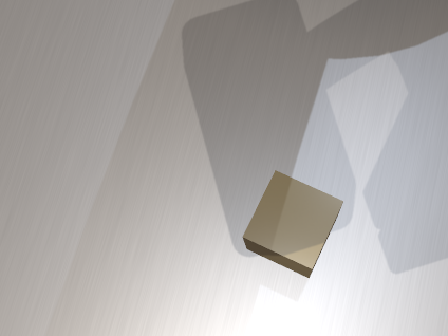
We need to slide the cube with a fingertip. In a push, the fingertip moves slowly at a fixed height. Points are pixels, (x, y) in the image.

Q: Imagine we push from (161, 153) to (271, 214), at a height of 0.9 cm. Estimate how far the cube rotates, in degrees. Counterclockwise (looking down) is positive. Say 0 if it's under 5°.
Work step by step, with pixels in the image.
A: In the image, it goes mostly right.
The center of mass is at (292, 226).
The push's line passes through the center of mass.
Pushing right, through the center of mass, slides it with almost no turn.
Answer: 0
